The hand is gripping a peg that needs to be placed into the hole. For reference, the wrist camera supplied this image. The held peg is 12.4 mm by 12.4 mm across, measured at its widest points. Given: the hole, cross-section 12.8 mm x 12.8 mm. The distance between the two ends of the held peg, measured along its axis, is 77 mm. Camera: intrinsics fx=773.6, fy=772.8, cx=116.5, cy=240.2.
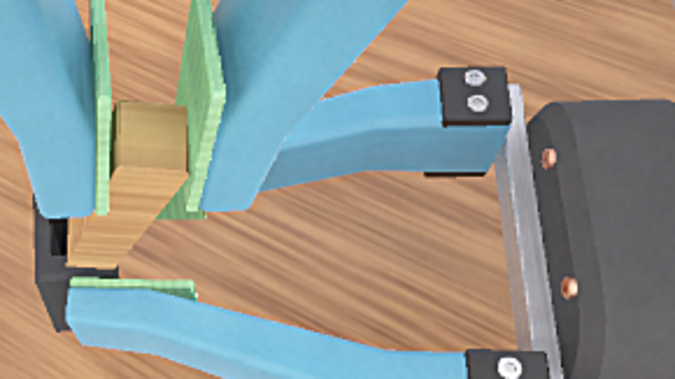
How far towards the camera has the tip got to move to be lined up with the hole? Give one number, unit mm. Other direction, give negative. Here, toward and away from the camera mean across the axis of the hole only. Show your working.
Tip at [91, 244], hole at [73, 233]
Gap along the axis ≈ 6.3 mm
Pushed straight in, it lands at [93, 255]
Its miss has a component of 26.5 px closer to the camera
Scale that way ≈ 3.3 px/mm
Offset = 26.5 / 3.3 = 8.0 mm
Final answer: -8.0

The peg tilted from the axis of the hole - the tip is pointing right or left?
left

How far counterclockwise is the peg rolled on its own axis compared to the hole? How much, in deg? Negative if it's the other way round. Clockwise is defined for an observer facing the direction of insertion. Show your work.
Across its tip, its midline runs from [69, 243] to [112, 246]
Matched to the hole, that would run from [69, 245] to [112, 244]
So it's rolled about 5° clockwise
Final answer: -5

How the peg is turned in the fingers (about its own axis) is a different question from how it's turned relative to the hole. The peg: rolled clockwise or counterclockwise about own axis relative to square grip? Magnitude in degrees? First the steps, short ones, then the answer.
Across its tip, its midline runs from [69, 243] to [112, 246]
Square in the fingers, that would run from [69, 245] to [112, 244]
So it's rolled about 5° clockwise
Final answer: 5° clockwise

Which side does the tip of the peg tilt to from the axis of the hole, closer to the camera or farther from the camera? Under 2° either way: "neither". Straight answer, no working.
farther
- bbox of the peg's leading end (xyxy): [69, 222, 112, 266]
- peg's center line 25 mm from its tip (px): [105, 219]
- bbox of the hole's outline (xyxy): [49, 210, 98, 256]
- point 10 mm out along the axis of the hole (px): [68, 215]
